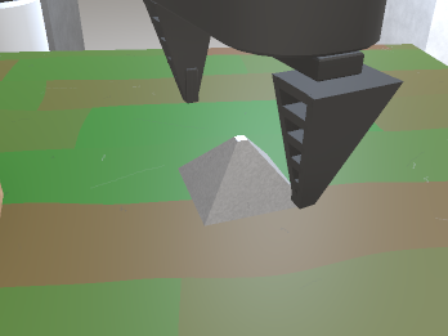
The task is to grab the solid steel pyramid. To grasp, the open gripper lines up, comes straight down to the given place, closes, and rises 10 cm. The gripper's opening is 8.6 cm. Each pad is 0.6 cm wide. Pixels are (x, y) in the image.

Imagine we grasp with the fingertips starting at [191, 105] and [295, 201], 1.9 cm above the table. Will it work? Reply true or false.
false
